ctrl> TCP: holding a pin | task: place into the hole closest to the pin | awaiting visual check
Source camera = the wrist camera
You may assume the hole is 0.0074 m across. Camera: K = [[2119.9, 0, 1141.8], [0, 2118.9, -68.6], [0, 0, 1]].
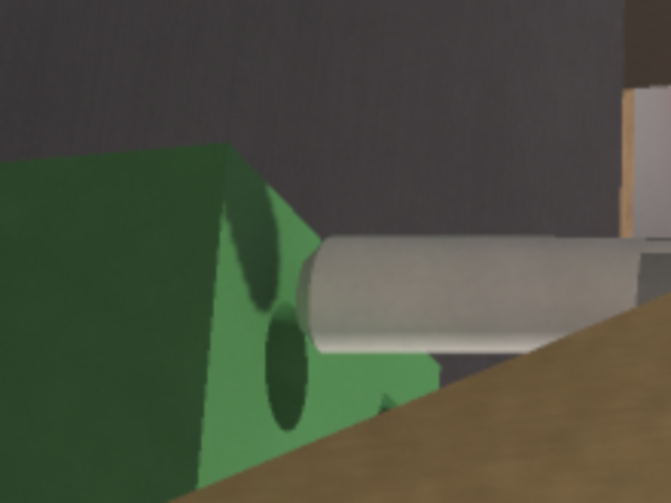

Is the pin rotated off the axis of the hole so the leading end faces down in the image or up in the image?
Up

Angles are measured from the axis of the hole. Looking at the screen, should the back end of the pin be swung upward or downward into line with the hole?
upward

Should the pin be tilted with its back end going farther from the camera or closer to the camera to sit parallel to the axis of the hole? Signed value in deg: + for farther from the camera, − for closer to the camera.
0.4
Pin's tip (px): (308, 294)
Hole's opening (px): (287, 366)
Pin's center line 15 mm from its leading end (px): (577, 294)
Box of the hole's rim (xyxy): [265, 301, 307, 431]
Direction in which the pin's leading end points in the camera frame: [-1.00, -0.01, -0.06]
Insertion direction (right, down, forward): [-0.99, 0.08, -0.08]
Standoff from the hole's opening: 1.9 mm
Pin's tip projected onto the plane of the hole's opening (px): (274, 297)
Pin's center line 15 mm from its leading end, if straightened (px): (577, 269)
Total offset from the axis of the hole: 4.3 mm
